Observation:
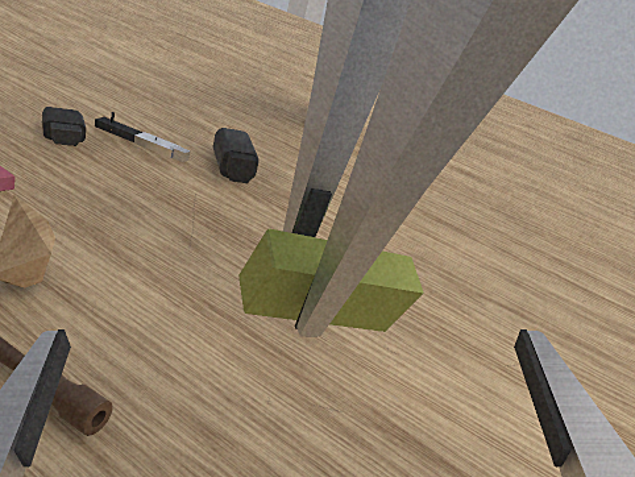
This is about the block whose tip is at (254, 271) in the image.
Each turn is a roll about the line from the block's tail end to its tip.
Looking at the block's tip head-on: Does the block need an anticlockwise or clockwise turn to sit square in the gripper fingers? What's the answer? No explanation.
anticlockwise

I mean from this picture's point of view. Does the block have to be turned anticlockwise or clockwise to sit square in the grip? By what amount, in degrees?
anticlockwise, 16 deg

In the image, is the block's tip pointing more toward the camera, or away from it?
toward

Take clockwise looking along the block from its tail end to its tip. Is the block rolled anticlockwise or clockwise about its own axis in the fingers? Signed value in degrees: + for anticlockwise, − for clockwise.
+16
